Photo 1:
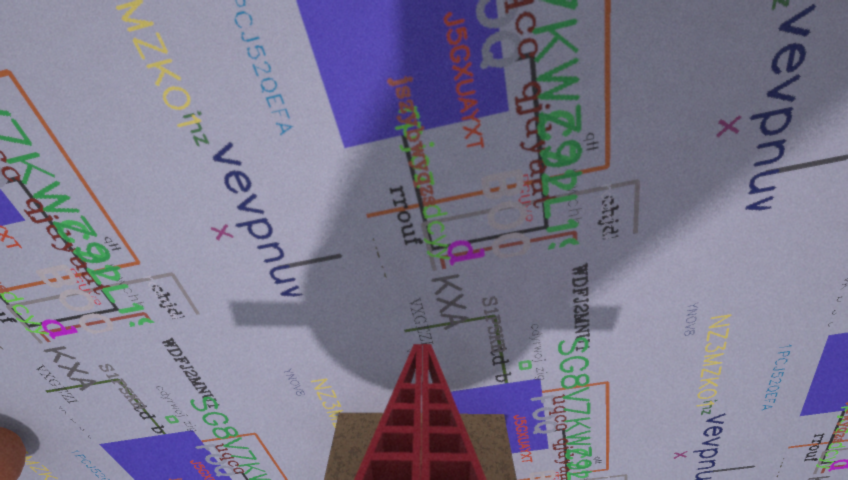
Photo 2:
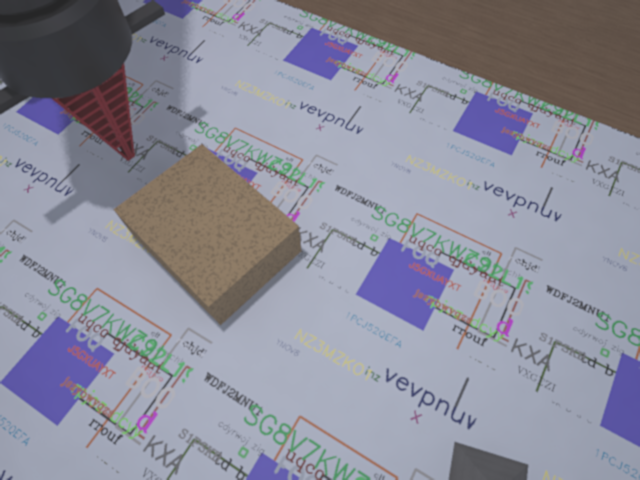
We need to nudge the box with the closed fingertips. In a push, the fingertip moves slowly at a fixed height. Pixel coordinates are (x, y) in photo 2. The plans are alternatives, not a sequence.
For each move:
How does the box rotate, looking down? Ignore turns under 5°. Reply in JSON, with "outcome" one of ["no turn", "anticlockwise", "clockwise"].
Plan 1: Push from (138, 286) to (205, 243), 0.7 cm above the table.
{"outcome": "no turn"}
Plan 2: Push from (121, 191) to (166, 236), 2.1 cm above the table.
{"outcome": "anticlockwise"}
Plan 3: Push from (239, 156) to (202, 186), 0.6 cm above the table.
{"outcome": "anticlockwise"}
